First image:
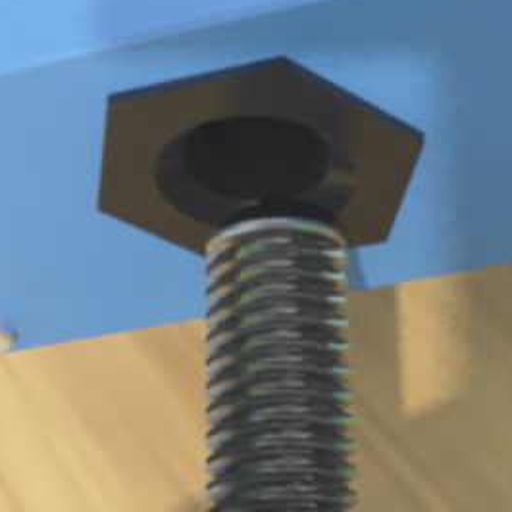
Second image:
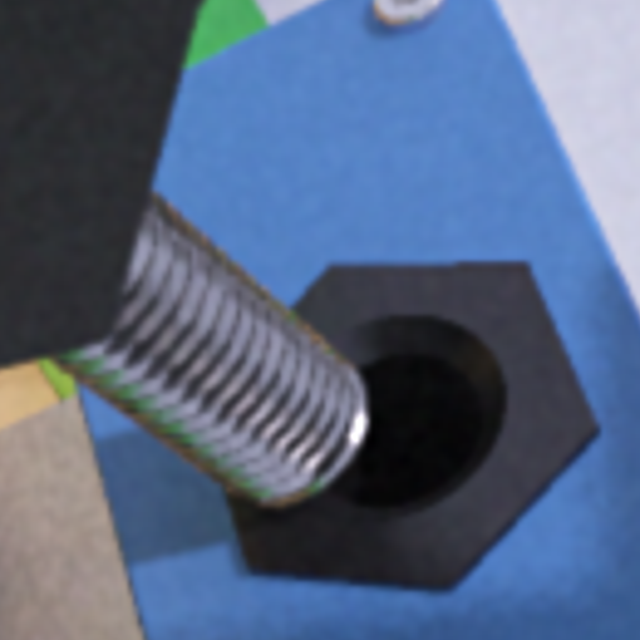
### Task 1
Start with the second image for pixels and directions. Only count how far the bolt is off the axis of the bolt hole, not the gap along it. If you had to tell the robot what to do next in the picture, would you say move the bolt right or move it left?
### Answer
I'd say move it right.

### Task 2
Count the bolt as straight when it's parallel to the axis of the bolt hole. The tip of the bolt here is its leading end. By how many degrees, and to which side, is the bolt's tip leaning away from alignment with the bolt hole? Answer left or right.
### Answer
11.5 degrees, right

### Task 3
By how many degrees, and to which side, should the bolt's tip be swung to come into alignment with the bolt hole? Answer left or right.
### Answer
11.5 degrees, left

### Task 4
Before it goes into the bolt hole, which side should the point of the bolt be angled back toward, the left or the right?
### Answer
It should be angled back toward the left.
